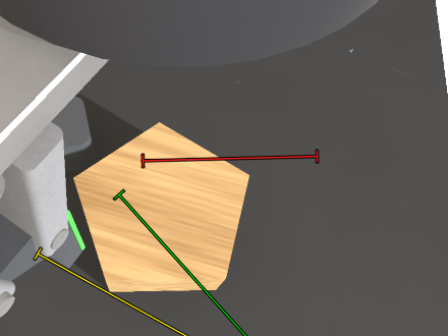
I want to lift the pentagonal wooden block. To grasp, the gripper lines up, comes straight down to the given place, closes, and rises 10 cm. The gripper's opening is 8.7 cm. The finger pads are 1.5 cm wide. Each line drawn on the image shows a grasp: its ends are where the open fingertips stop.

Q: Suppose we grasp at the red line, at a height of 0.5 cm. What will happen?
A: A finger hits the pentagonal wooden block on the way in.
